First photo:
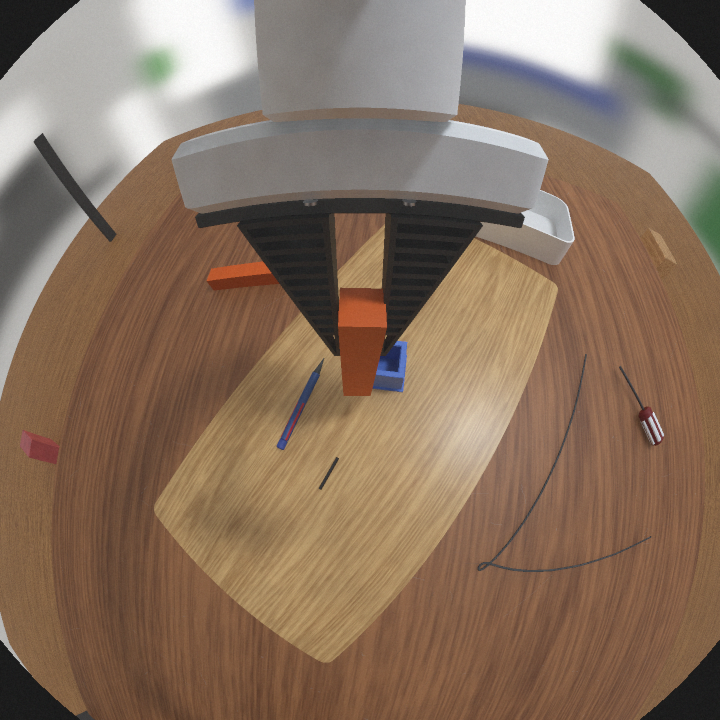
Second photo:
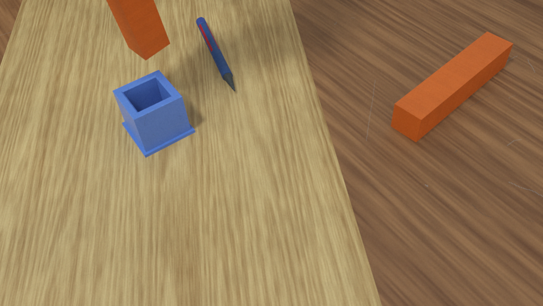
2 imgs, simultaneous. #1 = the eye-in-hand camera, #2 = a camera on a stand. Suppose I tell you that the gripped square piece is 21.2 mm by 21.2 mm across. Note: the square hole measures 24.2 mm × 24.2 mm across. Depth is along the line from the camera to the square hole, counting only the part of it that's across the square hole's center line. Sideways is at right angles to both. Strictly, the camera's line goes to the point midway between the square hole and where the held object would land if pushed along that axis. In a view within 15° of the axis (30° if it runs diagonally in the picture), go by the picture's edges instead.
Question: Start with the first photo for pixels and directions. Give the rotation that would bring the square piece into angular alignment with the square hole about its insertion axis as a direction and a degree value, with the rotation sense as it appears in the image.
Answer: clockwise 9 deg
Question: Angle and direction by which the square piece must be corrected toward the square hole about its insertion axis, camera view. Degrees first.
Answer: 9° clockwise
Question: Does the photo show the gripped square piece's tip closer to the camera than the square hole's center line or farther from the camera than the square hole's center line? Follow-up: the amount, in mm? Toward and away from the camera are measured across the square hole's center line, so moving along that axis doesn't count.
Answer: Closer, 25.5 mm
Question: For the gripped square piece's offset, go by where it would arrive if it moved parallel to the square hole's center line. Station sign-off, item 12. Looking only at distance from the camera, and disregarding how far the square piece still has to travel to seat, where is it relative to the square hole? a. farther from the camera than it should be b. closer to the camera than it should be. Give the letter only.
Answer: b
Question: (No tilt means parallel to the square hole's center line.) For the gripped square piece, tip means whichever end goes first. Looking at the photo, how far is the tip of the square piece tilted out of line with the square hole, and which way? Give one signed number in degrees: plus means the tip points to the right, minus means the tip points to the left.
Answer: -6°
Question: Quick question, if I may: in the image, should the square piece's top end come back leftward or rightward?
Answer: It should come back 6° leftward.
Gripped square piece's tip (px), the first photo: (357, 383)
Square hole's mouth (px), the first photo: (385, 357)
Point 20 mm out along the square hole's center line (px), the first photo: (386, 347)
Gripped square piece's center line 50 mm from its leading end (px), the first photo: (358, 358)
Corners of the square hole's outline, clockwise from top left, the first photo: (373, 343), (401, 346), (398, 371), (370, 368)
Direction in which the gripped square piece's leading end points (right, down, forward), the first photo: [-0.03, 0.39, 0.92]
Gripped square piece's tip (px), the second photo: (149, 45)
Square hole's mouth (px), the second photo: (146, 93)
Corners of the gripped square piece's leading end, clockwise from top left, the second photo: (128, 47), (152, 31), (170, 43), (145, 60)
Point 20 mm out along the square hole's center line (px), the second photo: (138, 69)
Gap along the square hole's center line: 11.4 mm
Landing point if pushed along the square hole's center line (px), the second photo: (153, 58)
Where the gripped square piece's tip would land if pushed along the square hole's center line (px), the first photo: (358, 387)
